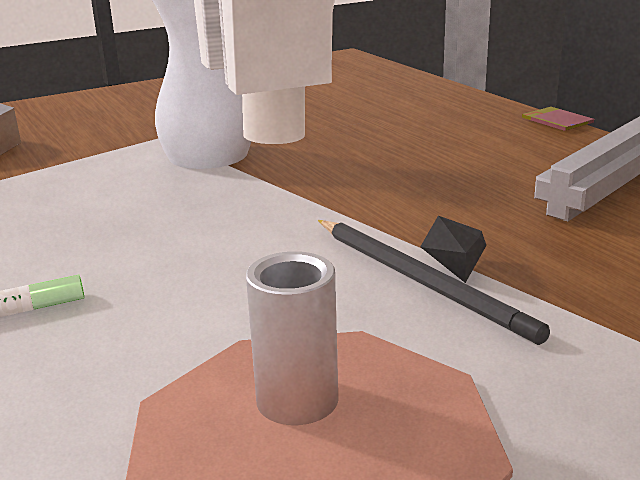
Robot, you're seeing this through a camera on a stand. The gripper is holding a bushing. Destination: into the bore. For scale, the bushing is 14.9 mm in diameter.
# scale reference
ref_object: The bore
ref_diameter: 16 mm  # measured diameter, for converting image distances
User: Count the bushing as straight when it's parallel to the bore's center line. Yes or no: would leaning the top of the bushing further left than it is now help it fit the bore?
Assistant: yes
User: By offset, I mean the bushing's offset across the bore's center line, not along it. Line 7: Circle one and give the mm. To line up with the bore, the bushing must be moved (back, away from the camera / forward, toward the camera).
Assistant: Forward, toward the camera, 5.5 mm
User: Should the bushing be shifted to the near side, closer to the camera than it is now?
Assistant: Yes
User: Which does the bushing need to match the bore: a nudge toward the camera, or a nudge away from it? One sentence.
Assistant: It needs a nudge toward the camera.
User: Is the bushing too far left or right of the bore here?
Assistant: left
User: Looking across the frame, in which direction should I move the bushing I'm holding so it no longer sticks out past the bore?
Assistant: To the right.
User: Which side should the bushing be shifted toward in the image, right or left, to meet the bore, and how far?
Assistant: Right, 2.1 mm
